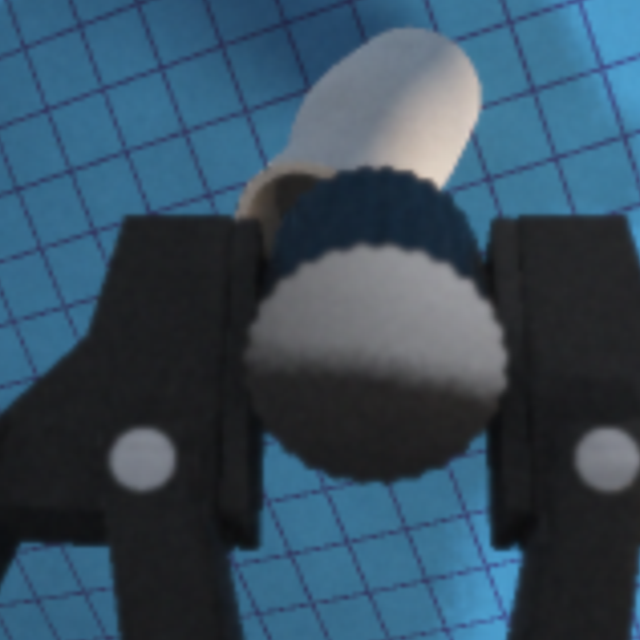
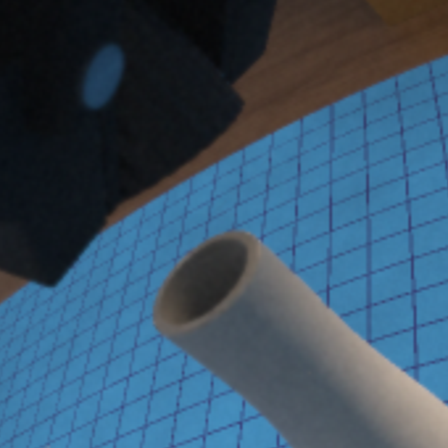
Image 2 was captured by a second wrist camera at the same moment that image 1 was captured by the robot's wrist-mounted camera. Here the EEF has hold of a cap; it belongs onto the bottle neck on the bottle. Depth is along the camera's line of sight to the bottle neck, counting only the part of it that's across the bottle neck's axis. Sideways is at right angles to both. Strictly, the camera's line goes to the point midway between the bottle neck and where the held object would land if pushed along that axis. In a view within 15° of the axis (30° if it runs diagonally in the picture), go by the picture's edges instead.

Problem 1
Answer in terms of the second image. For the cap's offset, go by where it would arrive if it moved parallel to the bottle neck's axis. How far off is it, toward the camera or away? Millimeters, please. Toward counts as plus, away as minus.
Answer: -5.4 mm

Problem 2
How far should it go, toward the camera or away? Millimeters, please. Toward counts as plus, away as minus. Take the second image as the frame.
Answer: +5.4 mm

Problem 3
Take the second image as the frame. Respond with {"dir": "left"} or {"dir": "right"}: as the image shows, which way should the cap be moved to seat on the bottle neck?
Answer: {"dir": "left"}

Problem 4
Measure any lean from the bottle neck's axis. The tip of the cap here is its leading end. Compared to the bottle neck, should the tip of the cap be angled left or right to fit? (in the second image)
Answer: Right.

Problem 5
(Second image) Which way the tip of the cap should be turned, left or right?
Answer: It should be turned to the right.

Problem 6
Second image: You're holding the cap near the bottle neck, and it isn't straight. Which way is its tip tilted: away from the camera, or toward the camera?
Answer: toward
